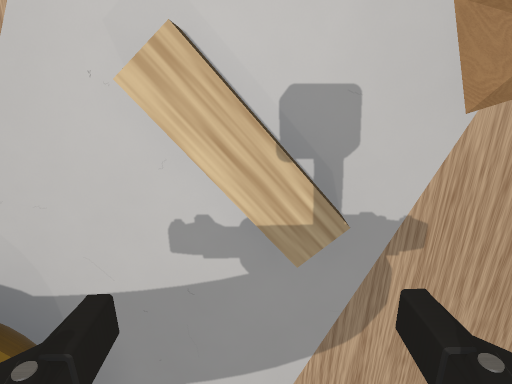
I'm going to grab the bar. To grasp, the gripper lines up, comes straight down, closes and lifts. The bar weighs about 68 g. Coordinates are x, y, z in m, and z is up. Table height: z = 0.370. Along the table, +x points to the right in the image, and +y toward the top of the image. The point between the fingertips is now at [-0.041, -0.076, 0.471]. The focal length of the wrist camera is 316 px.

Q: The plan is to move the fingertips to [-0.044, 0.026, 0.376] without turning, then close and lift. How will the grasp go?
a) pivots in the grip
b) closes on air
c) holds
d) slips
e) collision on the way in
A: b

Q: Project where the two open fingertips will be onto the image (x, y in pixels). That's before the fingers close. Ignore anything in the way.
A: [161, 3] and [336, 1]

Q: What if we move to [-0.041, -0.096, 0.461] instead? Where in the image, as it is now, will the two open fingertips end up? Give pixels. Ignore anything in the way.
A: [137, 342] and [376, 338]

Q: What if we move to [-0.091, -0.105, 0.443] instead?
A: [32, 326] and [236, 323]

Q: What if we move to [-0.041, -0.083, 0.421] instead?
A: [164, 252] and [347, 249]

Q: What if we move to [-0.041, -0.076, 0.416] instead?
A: [165, 233] and [346, 230]

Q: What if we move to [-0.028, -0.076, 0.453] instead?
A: [173, 279] and [410, 275]
